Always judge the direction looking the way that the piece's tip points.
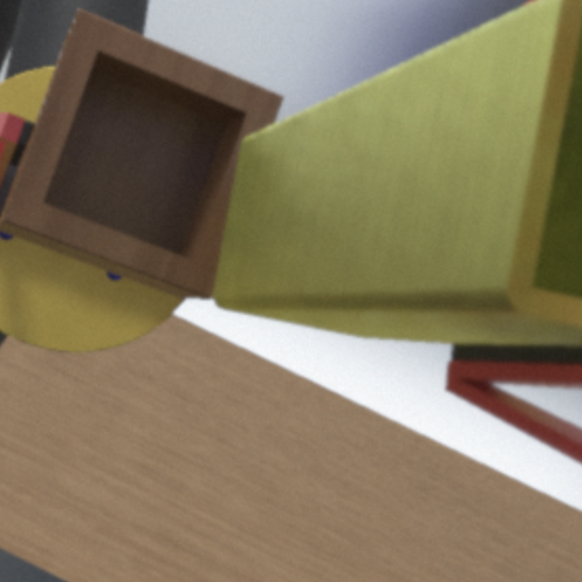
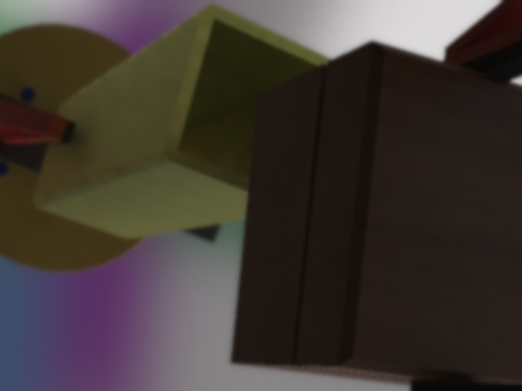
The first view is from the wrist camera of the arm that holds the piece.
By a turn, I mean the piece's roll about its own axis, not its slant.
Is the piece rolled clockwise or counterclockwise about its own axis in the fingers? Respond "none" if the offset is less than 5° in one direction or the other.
none
